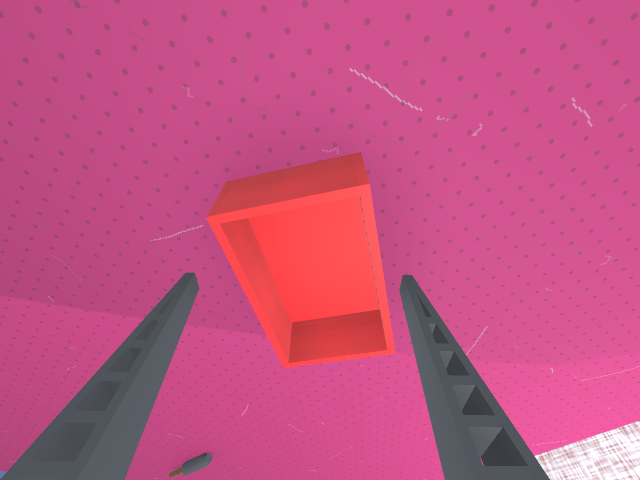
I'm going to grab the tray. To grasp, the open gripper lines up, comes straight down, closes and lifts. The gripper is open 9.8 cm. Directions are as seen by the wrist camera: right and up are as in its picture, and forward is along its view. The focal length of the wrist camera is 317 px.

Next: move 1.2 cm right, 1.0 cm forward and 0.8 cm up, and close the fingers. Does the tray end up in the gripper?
Yes.
